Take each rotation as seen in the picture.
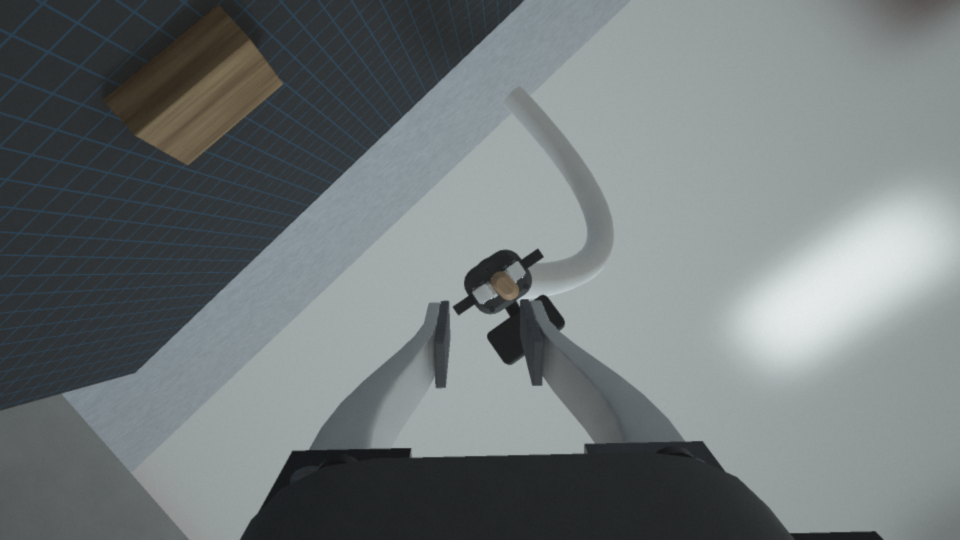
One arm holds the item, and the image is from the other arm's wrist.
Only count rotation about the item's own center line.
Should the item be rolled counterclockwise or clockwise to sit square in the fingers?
Clockwise
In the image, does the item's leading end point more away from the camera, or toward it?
Toward
